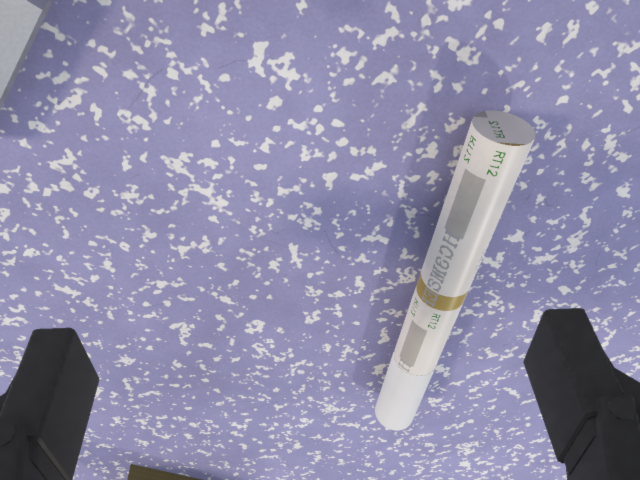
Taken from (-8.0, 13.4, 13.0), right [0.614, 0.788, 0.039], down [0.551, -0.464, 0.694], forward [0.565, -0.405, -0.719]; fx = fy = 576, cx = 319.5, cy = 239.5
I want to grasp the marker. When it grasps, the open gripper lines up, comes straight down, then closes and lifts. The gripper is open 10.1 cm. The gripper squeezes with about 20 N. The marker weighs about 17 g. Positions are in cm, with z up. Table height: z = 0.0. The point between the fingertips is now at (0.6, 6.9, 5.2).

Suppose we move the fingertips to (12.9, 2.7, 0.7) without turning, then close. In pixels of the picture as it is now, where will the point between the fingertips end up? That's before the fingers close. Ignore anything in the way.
(410, 423)

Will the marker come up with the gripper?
No.

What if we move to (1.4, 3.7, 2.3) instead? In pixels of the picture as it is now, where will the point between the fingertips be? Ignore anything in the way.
(241, 317)

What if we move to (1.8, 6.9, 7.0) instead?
(348, 436)

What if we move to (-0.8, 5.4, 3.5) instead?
(228, 285)

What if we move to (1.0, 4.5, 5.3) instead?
(246, 392)

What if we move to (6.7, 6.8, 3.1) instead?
(428, 378)
